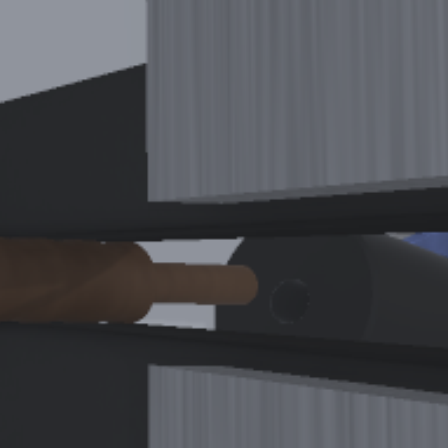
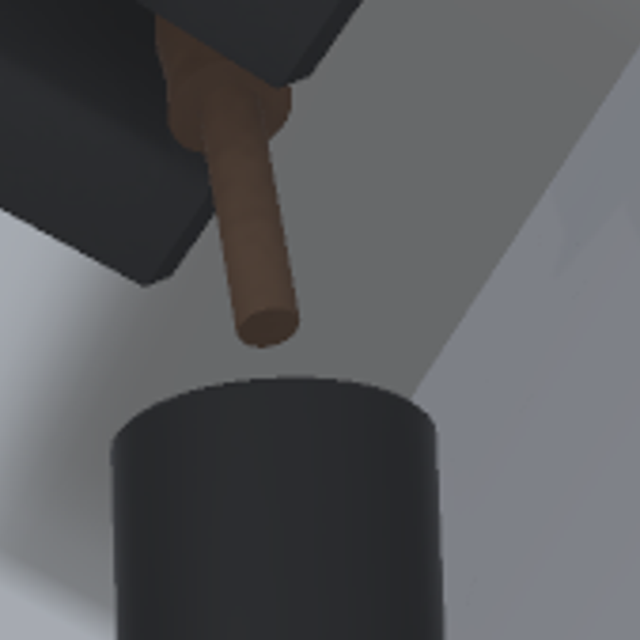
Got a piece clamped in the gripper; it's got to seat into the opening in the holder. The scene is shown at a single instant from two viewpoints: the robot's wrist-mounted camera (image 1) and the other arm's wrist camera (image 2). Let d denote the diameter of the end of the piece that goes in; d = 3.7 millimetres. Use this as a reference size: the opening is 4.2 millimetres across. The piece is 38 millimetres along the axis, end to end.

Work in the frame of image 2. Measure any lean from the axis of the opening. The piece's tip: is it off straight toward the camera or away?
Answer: Toward, by 10°.
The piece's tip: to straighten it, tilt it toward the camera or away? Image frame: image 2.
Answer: Away, by 10°.
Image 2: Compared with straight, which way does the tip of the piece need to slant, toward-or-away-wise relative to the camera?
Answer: Away from the camera
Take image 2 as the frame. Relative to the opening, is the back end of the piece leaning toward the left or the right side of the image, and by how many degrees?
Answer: Toward the left side, 7 degrees
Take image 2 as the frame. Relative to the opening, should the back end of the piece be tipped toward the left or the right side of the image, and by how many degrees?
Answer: Toward the right side, 7 degrees
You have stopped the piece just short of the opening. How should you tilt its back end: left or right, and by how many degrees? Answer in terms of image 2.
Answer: Right, 7°
